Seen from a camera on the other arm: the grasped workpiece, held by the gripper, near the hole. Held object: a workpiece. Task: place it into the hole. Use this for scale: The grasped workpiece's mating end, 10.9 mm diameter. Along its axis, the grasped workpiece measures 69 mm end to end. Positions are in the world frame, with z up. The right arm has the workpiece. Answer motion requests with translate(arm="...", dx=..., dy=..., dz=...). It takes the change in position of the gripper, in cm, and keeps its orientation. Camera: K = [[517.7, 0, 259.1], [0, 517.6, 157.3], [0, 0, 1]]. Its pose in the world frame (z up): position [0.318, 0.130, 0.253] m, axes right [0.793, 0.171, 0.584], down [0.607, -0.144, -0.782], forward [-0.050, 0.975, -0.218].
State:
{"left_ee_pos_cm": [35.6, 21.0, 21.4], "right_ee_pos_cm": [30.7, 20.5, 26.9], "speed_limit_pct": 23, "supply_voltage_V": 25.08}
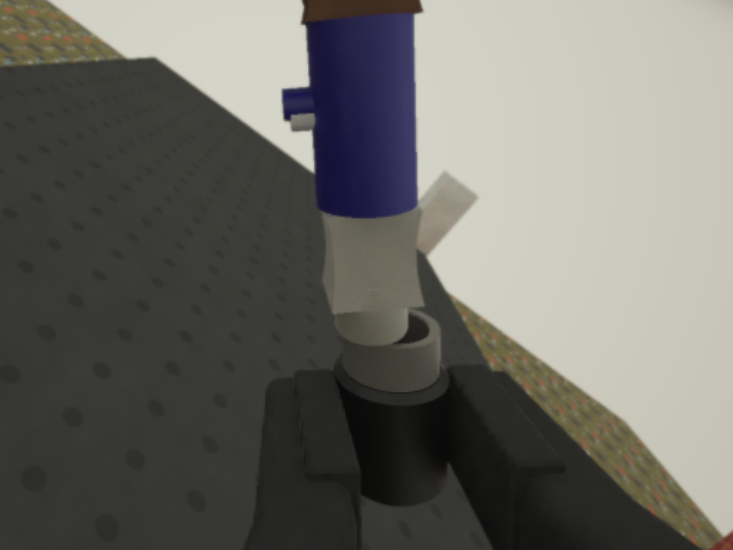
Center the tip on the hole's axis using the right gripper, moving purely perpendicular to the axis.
translate(arm="right", dx=0.2, dy=0.2, dz=0.2)
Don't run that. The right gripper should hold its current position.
translate(arm="right", dx=0.0, dy=0.0, dz=0.0)
